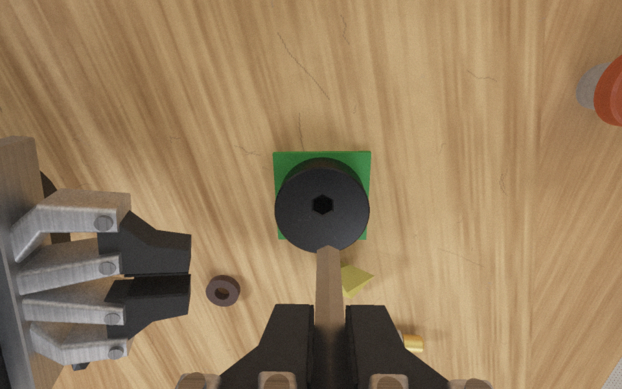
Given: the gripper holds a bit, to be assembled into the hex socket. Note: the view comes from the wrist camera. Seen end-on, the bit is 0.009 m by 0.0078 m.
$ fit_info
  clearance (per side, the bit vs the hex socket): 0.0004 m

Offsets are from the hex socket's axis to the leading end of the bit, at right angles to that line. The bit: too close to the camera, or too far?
Too far
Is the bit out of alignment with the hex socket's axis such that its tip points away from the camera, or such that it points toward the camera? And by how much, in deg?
7° toward
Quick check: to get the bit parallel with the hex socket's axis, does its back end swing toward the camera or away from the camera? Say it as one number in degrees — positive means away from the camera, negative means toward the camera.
-7
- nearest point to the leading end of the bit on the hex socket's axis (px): (322, 244)
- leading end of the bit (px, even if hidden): (328, 254)
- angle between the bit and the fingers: 4°
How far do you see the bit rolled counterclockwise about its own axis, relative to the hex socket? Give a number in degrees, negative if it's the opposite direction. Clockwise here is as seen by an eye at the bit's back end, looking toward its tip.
0
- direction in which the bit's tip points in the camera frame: [0.04, -0.47, 0.88]
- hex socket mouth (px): (322, 205)
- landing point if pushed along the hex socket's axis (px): (326, 213)
